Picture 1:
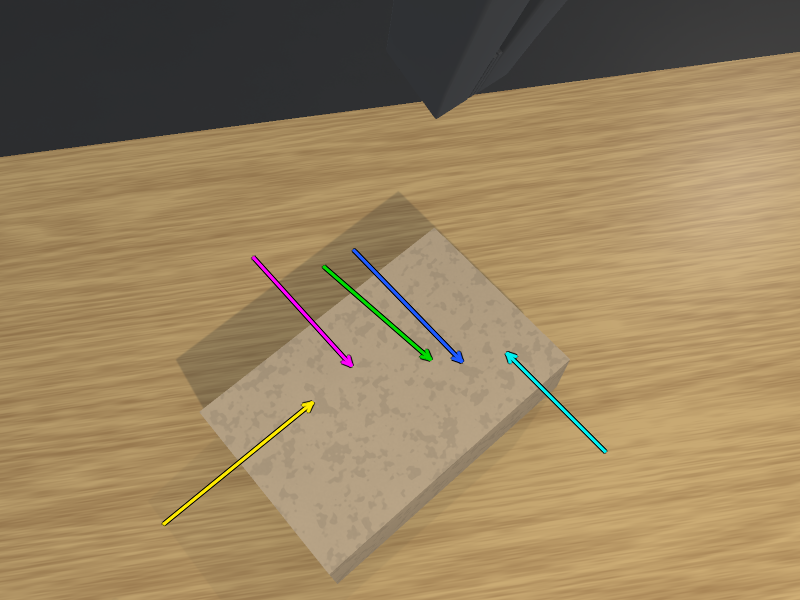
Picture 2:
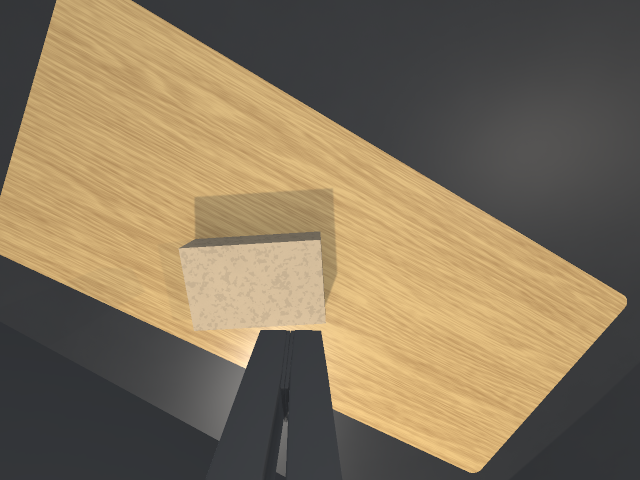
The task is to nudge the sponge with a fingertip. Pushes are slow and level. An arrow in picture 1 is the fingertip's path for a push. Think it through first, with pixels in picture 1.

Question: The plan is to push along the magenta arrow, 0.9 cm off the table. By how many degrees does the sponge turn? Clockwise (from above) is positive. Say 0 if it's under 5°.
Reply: Center of mass: [387, 398]
Path: [253, 257] to [351, 365]
Looking along the push, its line passes 0.1 cm right of the center of mass.
That leaves almost no lever to turn it.
Answer: 0
